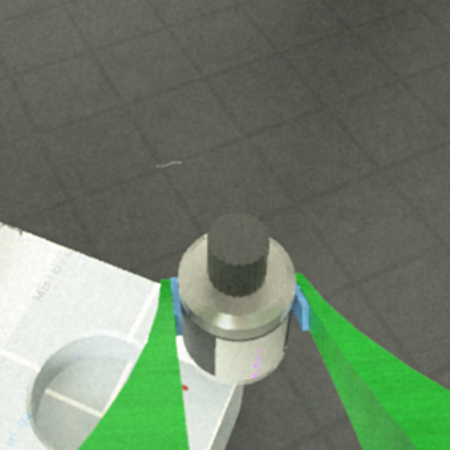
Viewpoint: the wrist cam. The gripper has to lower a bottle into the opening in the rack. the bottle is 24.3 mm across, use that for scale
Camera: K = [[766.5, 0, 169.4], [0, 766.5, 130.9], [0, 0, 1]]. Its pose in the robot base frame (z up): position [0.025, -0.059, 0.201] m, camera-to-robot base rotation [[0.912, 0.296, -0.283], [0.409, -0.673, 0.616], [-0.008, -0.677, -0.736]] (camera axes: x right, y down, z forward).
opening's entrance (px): (95, 392)
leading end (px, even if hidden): (233, 338)
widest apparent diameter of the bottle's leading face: 87 px
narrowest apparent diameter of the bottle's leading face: 79 px
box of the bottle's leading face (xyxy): [190, 300, 277, 380]
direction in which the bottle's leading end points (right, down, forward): [0.04, 0.66, 0.75]
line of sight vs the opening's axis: 24°
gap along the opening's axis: 3.6 mm
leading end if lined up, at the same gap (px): (94, 385)
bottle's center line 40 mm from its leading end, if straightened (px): (244, 240)
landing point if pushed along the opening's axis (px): (233, 345)

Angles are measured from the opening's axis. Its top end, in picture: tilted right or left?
left

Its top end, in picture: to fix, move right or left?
right

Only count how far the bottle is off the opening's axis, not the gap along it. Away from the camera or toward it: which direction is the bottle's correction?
Toward the camera.

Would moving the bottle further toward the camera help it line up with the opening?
Yes

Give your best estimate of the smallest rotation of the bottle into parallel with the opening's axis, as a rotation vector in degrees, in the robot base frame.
[-2, 1, 0]

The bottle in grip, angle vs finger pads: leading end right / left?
right

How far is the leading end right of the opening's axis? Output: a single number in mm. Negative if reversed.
+32.2

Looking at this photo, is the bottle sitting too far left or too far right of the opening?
It's sitting too far right.

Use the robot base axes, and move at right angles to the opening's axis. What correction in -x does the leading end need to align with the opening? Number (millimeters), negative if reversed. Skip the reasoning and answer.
+24.4

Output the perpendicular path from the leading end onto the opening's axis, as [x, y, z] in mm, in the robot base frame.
[-24.4, -23.4, 0.0]
